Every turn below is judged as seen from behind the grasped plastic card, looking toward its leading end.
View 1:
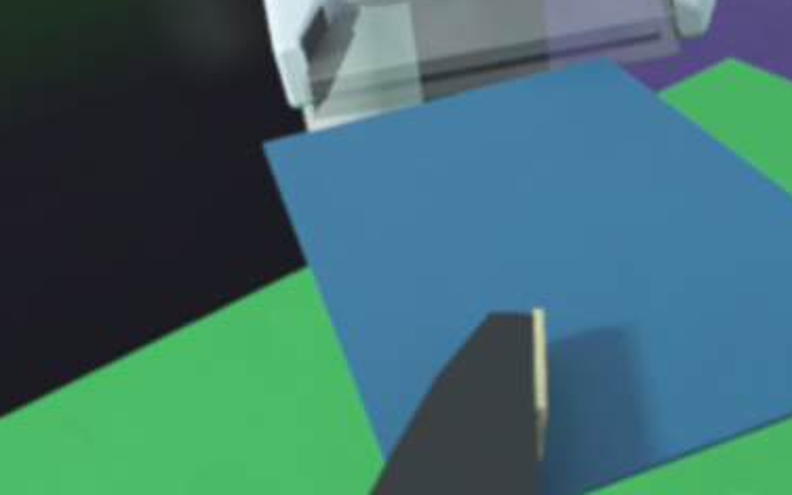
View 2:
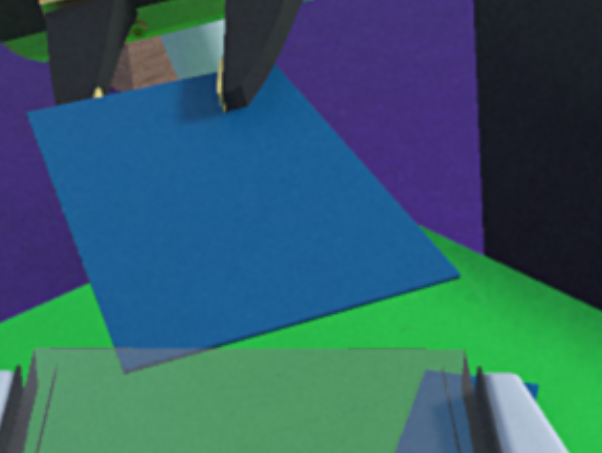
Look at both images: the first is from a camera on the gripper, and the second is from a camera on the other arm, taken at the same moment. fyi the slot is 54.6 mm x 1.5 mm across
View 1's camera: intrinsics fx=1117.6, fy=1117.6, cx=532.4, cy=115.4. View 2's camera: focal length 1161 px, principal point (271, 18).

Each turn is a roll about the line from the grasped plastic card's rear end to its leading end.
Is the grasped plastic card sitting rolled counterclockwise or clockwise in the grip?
Counterclockwise
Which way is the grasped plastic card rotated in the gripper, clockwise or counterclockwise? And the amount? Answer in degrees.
12° counterclockwise
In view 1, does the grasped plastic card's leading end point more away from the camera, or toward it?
Away
